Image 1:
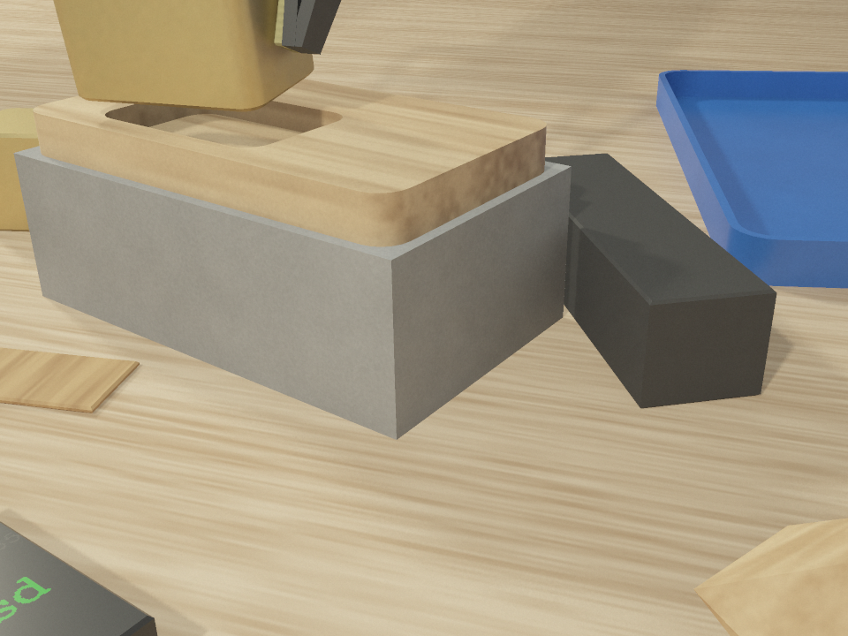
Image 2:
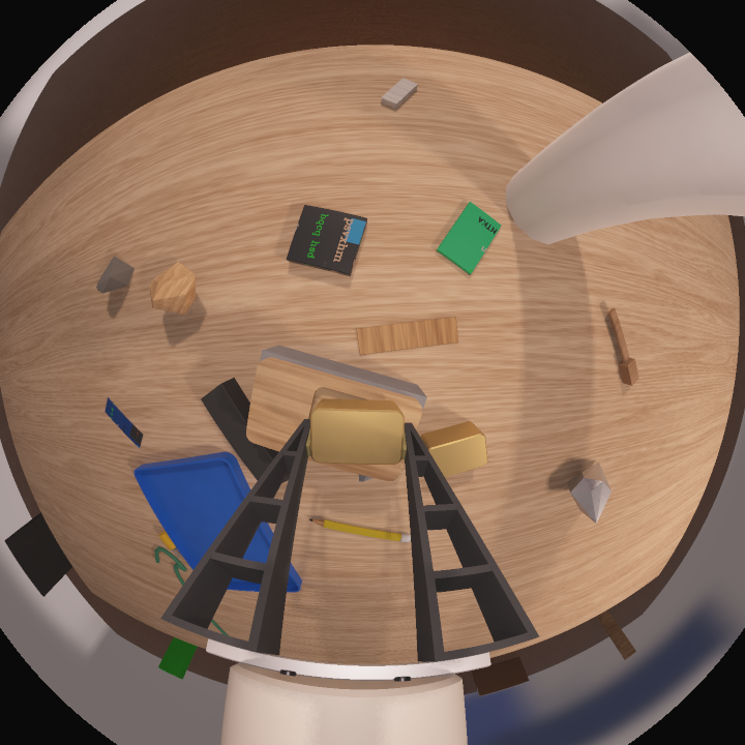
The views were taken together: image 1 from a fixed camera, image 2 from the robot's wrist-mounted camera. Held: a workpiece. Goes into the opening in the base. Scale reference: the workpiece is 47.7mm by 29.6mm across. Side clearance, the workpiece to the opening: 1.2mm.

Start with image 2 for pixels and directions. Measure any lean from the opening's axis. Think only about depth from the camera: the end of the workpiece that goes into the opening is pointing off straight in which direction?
Away from the camera
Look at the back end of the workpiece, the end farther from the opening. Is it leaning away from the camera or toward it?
Toward it
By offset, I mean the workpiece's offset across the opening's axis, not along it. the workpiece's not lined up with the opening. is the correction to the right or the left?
to the left
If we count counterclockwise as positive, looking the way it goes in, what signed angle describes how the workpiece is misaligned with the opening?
14°
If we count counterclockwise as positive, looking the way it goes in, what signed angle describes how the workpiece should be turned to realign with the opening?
-14°
